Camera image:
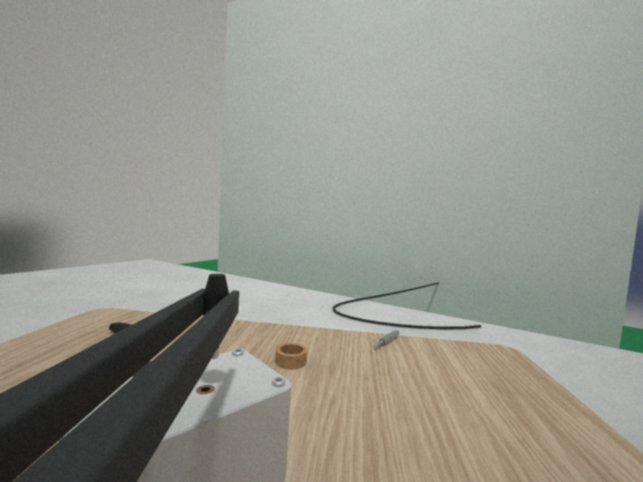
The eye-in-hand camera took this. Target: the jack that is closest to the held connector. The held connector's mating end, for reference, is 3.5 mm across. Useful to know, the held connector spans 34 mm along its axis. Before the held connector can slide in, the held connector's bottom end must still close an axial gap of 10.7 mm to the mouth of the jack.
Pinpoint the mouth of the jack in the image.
(205, 389)

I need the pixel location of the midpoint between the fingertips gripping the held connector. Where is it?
(221, 299)

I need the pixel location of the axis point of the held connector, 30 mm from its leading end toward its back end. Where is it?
(216, 285)

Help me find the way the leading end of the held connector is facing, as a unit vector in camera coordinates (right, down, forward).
[-0.06, 0.99, 0.08]

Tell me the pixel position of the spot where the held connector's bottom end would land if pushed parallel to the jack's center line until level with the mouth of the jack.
(213, 382)

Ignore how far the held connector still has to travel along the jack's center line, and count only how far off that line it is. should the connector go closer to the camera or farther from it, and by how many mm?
closer to the camera, 4.5 mm

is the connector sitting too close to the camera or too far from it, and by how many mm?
too far from the camera, 4.5 mm

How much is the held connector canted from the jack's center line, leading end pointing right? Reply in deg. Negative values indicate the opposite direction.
+0.1

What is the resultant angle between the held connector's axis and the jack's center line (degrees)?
0.1°
